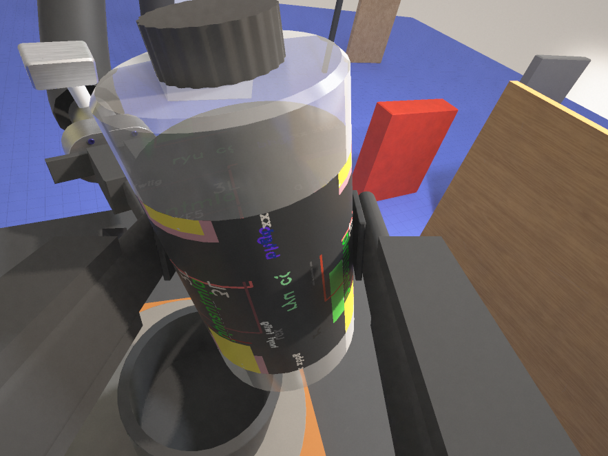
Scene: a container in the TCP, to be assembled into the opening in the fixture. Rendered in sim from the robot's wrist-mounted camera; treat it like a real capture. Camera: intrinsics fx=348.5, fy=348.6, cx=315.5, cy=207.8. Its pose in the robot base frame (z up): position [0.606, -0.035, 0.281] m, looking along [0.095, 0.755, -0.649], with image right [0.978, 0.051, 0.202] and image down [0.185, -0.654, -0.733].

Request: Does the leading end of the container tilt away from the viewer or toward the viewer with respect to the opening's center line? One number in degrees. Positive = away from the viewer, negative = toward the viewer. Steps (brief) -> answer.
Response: If it were straight, the container would be seen about 31° from end-on
It's seen about 32° from end-on
Its back end leans 32 - 31 = 1° away from the viewer, so its leading end points toward the viewer
Answer: -1
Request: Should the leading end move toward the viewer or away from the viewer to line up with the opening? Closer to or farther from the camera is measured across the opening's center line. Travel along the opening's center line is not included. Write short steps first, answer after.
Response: Leading end at (287, 323), opening at (205, 370)
Gap along the axis ≈ 39.1 mm
Pushed straight in, it lands at (276, 360)
Its miss has a component of 15.7 px away from the viewer
Scale that way ≈ 1.9 px/mm
Offset = 15.7 / 1.9 = 8.3 mm
Answer: Toward
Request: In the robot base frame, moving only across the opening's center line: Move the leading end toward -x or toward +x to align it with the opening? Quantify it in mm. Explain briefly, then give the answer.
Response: Move to the right ≈ -36.1 mm, along [1.00, 0.07, 0.00]
Move away from the viewer ≈ -8.3 mm, along [-0.07, 1.00, 0.00]
x: -36.1 × 1.0 + -8.3 × -0.07 = -35.5 mm
Answer: 35.5 mm -x
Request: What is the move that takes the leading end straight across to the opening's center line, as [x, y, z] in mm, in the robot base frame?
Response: [-35.5, -10.6, 0.0]
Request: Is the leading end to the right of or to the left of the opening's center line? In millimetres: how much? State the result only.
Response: 36.1 mm right
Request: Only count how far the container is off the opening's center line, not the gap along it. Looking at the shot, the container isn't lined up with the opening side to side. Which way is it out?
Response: Right
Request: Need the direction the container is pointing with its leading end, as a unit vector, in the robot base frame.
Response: [0.28, 0.00, -0.96]
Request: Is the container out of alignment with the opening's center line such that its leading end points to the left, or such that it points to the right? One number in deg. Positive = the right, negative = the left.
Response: 16
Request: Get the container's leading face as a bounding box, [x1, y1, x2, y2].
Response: [224, 273, 349, 388]
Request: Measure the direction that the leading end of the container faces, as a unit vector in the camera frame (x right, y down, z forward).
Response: [0.08, 0.75, 0.65]
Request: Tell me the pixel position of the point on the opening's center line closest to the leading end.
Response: (205, 332)
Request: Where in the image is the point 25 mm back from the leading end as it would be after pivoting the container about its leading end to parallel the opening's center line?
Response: (295, 292)
